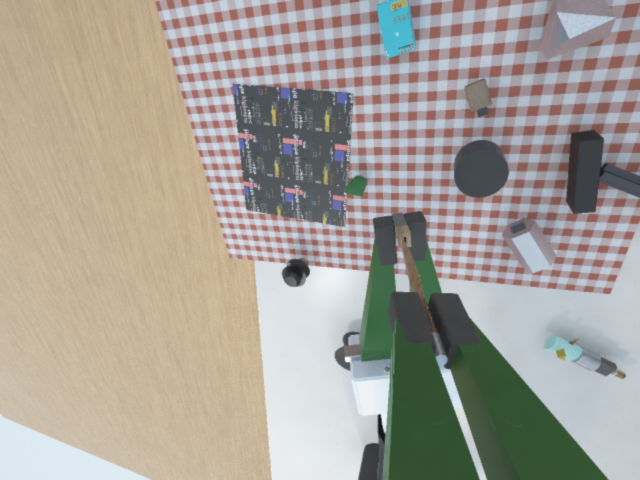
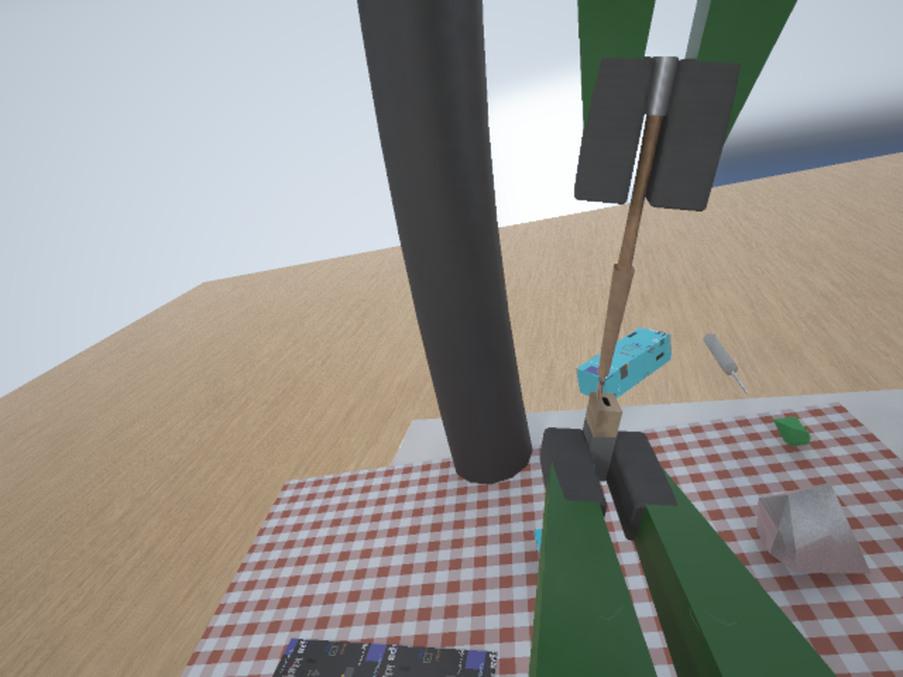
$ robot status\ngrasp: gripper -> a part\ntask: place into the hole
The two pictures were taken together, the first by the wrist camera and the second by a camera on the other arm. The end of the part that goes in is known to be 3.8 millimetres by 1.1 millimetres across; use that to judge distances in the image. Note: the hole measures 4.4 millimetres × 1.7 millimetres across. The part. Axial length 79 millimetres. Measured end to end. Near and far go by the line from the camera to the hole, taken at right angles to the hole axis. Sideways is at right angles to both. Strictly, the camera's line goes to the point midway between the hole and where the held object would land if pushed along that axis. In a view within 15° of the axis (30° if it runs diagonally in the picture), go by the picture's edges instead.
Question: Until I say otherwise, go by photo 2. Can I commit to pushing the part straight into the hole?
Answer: Not yet. Twist the part 12° anticlockwise, as seen from its rear end. Shift the part 2 mm to the right and 1 mm nearer to the camera. Then push it straight in.

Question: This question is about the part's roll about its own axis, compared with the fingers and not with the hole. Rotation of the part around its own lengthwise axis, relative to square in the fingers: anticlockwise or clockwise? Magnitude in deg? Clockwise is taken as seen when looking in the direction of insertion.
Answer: Hard to tell from this view: probably between 20° clockwise and 16° anticlockwise. A closer look or another angle would help.
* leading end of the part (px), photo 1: [401, 238]
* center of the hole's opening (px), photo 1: [405, 240]
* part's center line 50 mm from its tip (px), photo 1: [422, 302]
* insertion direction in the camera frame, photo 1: [0.01, -0.52, 0.86]
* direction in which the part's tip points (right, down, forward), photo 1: [0.03, -0.53, 0.85]
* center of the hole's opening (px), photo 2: [606, 401]
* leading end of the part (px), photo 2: [598, 396]
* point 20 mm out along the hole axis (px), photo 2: [621, 333]
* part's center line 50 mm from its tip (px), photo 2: [635, 208]
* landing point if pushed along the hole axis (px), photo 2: [598, 397]
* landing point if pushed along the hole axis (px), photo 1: [401, 238]

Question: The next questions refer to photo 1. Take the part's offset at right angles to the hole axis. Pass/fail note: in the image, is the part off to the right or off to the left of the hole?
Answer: Off to the left

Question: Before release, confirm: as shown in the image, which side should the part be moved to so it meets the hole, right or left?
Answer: Right

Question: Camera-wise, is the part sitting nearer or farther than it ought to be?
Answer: nearer

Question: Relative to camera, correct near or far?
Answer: Far
